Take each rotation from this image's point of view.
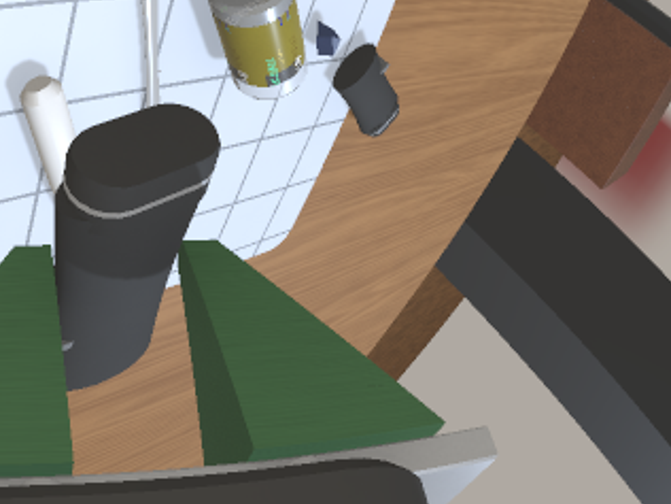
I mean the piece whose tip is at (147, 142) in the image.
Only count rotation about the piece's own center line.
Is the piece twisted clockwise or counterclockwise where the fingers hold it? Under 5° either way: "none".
counterclockwise
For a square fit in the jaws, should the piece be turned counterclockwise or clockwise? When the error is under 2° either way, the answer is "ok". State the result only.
clockwise
